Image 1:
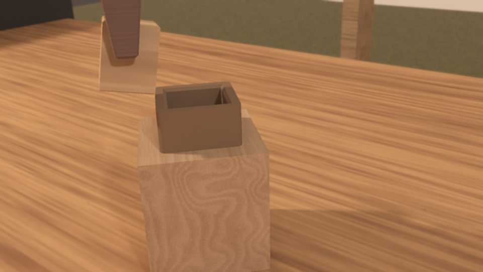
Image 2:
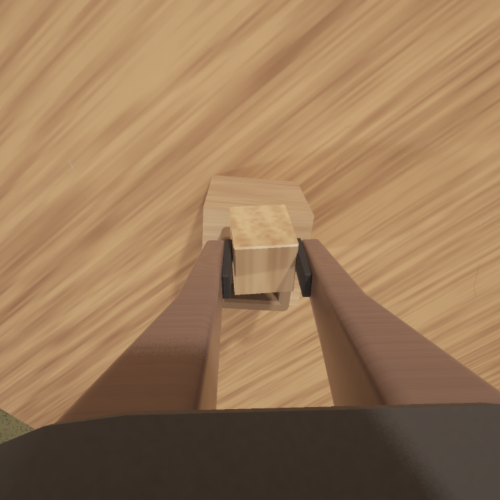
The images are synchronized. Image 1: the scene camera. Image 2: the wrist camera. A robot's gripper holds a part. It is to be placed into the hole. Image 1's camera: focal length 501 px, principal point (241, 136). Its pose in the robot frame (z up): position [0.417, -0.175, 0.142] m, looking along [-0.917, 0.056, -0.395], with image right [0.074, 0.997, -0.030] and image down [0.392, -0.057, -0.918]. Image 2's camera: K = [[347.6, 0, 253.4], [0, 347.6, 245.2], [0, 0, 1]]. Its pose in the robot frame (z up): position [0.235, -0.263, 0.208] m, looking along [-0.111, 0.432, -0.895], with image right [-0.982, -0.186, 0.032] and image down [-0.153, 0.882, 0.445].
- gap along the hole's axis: 6.8 mm
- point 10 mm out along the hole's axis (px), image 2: (256, 291)
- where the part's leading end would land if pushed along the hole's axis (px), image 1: (128, 103)
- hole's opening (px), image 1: (195, 95)
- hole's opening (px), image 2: (255, 279)
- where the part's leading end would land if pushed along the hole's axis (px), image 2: (256, 221)
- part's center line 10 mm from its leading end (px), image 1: (127, 62)
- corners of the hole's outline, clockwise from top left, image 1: (165, 89), (220, 84), (228, 102), (167, 107)
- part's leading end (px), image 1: (126, 87)

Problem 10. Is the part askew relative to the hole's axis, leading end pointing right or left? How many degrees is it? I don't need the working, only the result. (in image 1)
left, 10 degrees
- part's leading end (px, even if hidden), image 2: (256, 228)

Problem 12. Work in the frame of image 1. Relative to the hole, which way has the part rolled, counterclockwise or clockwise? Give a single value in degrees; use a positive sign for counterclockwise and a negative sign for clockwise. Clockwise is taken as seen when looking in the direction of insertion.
5

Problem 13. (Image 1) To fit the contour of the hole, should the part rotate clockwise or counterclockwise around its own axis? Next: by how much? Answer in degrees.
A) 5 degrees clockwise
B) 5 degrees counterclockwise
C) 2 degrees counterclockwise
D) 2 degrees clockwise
A

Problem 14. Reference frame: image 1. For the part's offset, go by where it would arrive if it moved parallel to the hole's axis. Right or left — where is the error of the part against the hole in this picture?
Left
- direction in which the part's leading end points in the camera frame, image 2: [-0.11, -0.60, 0.79]

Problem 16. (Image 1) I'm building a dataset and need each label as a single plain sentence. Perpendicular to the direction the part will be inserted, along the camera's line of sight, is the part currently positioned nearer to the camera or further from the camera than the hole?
It is positioned nearer to the camera.
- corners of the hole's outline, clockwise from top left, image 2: (230, 253), (285, 257), (279, 302), (227, 299)

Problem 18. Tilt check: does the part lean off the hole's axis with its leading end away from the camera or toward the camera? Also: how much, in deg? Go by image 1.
toward, 5 degrees

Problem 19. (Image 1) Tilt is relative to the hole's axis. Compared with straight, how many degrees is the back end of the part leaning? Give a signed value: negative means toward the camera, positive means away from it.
+5°
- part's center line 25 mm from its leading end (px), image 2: (265, 268)
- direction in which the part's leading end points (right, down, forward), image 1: [-0.13, 0.95, 0.28]
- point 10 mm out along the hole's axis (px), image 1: (194, 72)

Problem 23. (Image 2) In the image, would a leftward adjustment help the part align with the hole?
Yes

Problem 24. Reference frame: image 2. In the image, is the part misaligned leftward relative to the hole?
No
